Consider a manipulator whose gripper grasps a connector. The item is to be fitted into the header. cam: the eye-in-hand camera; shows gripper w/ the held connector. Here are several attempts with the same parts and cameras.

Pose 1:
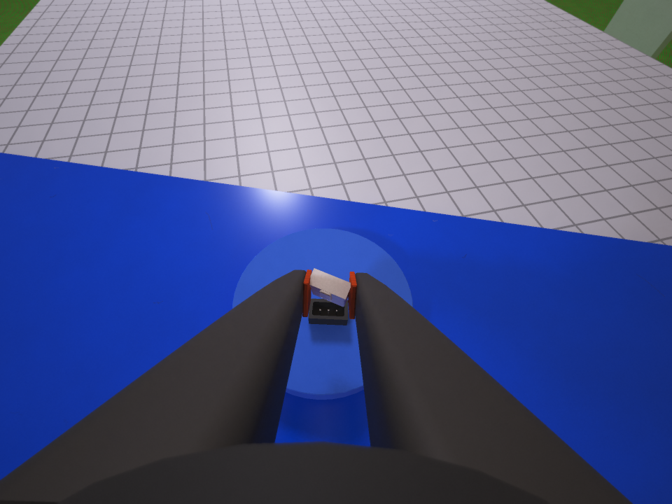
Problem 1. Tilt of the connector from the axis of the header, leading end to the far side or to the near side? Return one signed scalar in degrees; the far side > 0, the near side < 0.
+12
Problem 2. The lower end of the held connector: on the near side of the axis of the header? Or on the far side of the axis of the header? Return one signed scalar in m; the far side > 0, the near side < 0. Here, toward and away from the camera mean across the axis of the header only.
-0.0017
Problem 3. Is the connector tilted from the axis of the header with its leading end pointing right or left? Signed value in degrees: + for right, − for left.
+3
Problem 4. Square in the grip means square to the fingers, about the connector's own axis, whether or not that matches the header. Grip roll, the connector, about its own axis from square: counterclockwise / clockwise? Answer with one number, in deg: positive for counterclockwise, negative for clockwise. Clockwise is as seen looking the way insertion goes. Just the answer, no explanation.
-21
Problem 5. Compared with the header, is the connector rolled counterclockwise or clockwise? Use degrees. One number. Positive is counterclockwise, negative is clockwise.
-21

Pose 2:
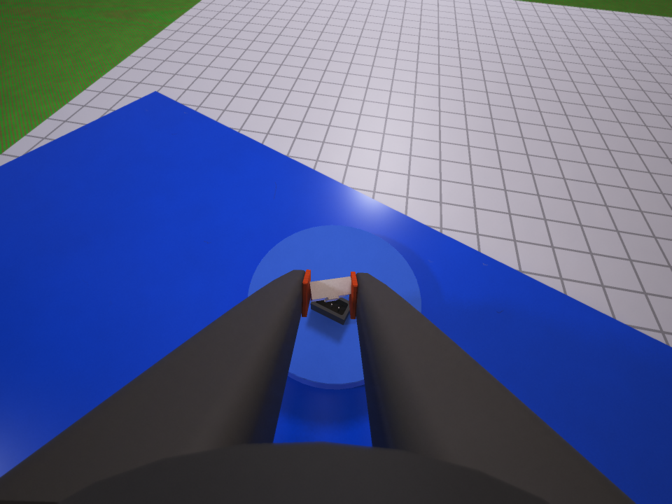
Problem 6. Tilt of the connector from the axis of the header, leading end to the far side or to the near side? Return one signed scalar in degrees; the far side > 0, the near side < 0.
+20
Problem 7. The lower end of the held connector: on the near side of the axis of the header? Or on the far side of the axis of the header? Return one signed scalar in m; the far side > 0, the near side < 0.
-0.0057
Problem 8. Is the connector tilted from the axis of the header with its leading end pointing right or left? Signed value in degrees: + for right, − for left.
-8
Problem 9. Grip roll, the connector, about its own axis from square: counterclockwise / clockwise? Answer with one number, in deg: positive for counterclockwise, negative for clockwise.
+12
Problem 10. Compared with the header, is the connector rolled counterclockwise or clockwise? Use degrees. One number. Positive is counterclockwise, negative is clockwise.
+38

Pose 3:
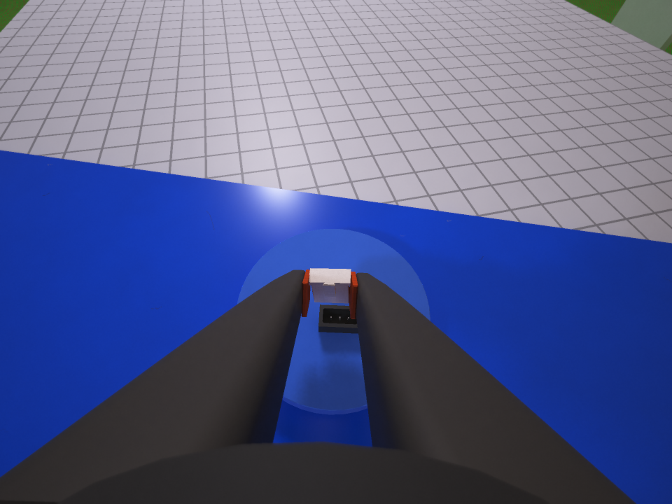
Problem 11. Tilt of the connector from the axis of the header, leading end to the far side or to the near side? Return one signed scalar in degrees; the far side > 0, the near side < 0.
-6
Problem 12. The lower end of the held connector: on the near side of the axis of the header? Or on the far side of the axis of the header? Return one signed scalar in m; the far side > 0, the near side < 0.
+0.0038
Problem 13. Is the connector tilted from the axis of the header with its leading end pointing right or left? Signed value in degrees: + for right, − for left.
+6
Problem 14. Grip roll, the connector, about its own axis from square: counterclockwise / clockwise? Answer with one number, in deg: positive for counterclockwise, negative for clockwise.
-2
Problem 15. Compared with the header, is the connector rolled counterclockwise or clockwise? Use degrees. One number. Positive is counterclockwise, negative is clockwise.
-2

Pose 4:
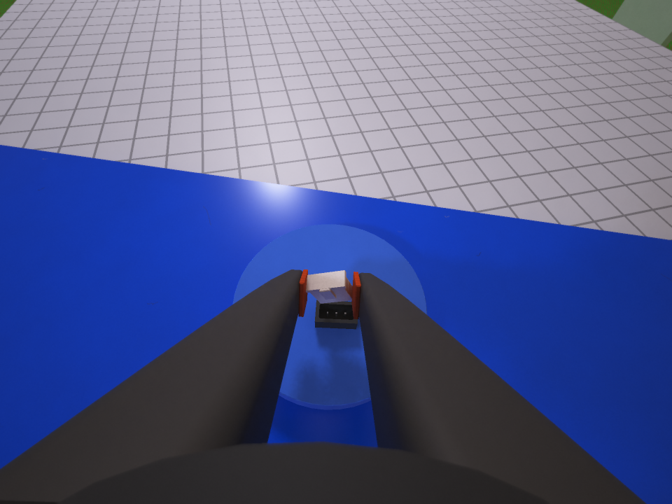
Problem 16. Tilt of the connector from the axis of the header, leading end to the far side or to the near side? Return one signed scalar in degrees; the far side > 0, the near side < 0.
+5
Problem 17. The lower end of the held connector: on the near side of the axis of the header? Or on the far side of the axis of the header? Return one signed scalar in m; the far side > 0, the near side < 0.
+0.0035
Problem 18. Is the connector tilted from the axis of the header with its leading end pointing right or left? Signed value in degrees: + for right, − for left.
+20
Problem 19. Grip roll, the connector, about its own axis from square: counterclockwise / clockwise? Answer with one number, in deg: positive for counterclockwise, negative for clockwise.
+1
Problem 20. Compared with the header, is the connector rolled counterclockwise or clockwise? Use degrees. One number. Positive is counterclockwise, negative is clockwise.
0

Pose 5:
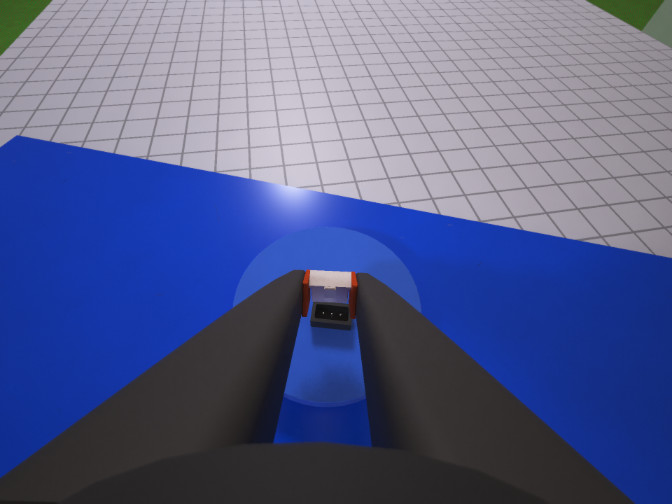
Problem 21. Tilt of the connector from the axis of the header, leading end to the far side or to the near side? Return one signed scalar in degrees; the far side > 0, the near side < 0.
0
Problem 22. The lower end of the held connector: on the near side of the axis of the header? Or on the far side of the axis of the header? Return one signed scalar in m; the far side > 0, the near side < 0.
+0.0018
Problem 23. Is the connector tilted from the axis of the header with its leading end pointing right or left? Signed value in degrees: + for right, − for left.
0
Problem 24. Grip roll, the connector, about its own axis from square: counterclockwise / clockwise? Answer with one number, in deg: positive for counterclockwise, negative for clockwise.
0
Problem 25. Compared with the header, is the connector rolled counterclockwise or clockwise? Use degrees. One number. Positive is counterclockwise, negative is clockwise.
+4

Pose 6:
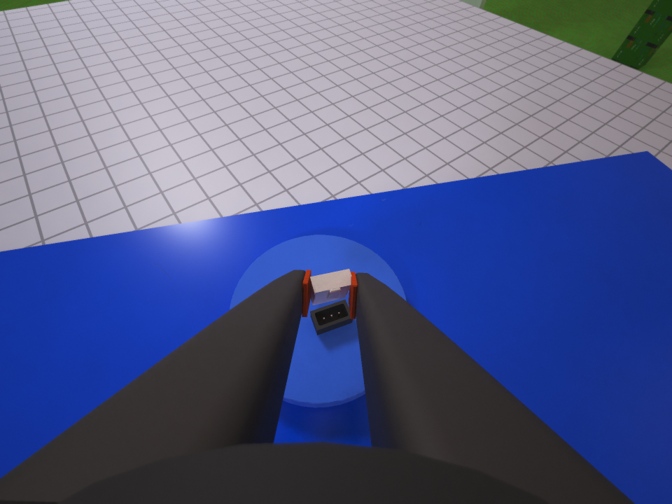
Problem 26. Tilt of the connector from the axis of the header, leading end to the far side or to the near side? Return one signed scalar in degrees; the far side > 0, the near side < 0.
+4
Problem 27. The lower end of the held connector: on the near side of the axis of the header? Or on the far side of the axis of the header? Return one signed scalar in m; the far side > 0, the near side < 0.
-0.0009
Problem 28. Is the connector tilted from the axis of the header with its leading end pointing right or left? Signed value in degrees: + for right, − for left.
-7
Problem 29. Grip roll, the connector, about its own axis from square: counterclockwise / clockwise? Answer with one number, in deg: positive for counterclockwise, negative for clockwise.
+19
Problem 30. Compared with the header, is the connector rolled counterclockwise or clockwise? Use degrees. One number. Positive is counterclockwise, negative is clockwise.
-4

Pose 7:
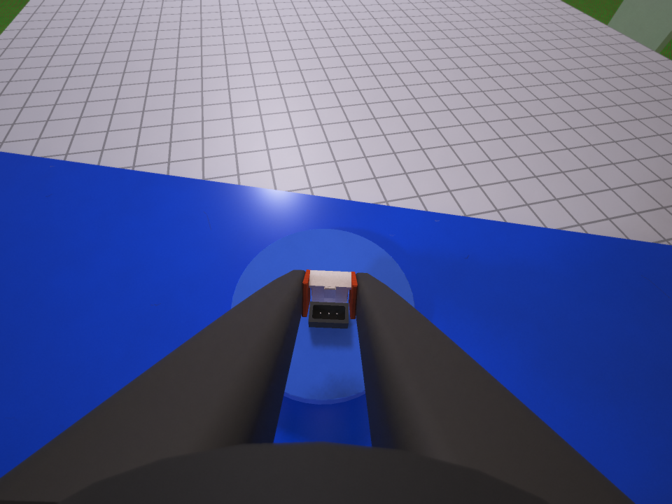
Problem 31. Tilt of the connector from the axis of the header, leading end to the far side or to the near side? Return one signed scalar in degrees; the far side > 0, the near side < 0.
0
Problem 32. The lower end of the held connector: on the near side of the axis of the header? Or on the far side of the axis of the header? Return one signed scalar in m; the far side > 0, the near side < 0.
0.0000
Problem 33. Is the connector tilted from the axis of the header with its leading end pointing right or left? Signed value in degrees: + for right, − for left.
0
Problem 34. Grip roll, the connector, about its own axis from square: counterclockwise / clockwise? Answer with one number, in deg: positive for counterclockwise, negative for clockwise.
0
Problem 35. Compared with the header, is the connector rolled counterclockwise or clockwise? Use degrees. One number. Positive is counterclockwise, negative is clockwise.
0
